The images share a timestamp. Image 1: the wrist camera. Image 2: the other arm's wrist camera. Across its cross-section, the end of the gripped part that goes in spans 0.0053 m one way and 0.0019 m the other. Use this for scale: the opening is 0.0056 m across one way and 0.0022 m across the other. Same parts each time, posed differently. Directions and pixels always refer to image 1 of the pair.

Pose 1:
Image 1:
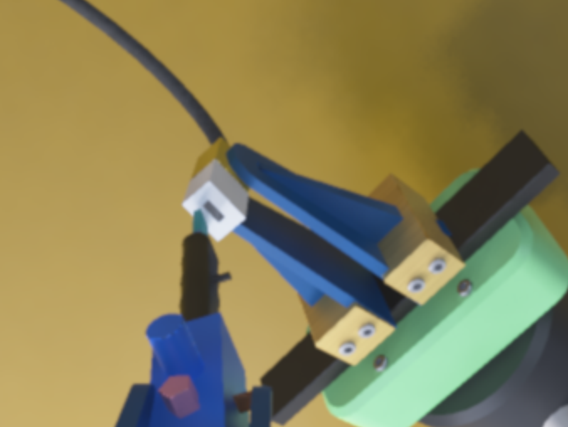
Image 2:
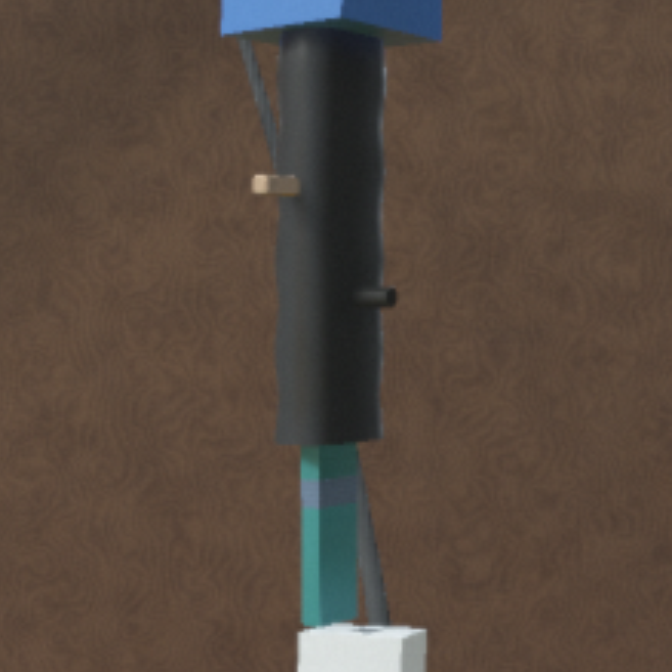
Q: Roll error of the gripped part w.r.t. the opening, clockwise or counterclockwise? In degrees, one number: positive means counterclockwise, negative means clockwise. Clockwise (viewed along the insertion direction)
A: -25

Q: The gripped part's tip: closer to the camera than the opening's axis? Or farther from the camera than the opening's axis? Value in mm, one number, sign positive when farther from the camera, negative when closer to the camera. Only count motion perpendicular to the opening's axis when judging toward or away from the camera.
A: 2.2
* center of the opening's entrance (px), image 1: (213, 211)
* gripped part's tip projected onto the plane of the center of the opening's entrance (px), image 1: (201, 217)

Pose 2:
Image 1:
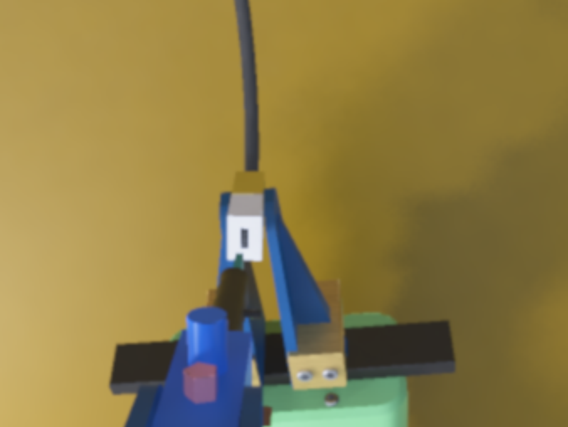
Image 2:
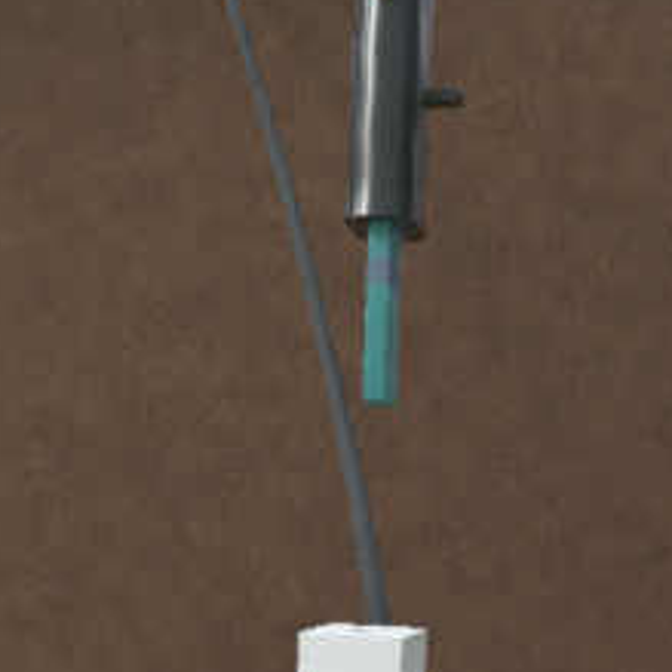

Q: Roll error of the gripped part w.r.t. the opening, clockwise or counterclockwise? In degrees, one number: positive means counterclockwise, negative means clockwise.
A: 0

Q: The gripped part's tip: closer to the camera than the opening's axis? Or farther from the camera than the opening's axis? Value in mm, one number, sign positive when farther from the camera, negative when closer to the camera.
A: -1.9
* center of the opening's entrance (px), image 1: (244, 238)
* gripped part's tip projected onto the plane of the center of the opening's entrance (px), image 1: (244, 231)

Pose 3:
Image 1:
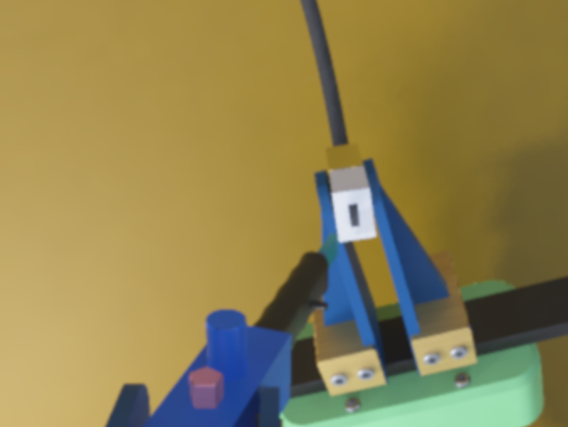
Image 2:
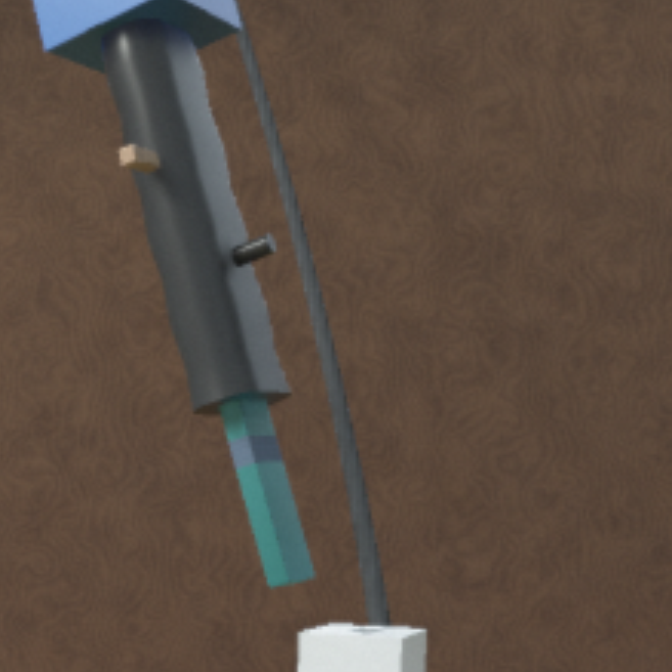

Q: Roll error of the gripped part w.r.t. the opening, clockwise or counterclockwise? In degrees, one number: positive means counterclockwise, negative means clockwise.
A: -11

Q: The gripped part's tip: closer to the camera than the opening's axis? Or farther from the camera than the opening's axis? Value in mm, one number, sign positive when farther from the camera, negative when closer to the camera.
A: 4.3
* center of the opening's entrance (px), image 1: (354, 215)
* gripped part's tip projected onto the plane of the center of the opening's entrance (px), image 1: (333, 236)

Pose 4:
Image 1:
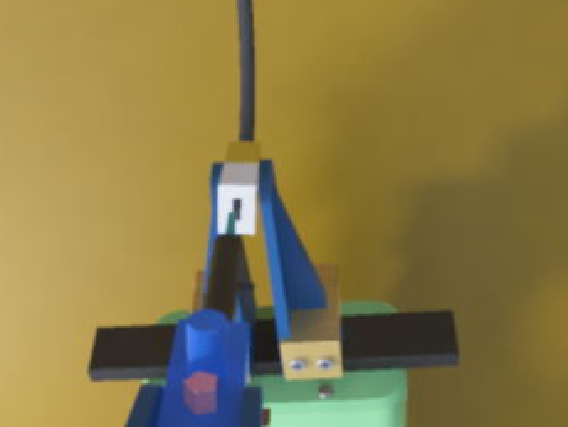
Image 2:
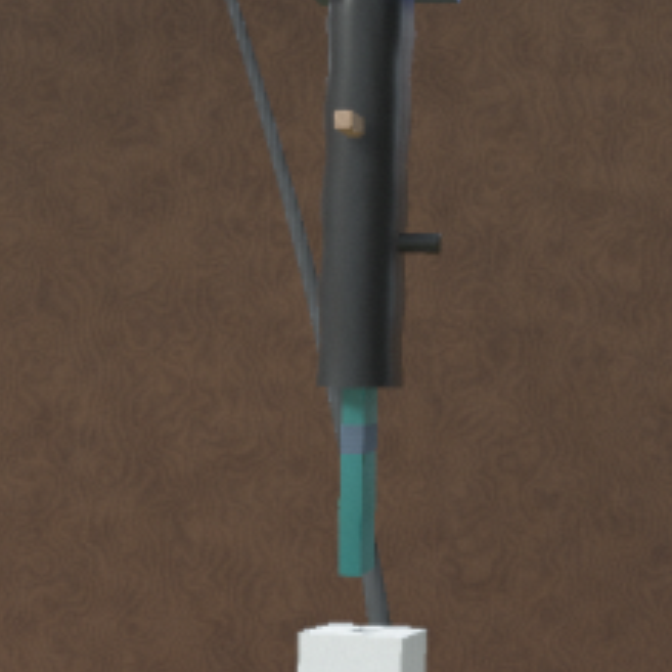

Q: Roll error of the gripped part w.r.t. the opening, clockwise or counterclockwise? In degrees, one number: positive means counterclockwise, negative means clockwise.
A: 0

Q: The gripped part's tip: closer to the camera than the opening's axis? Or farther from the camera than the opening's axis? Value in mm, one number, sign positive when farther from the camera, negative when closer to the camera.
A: 1.1
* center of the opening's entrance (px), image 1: (236, 209)
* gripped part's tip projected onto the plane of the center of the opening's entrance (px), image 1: (233, 213)
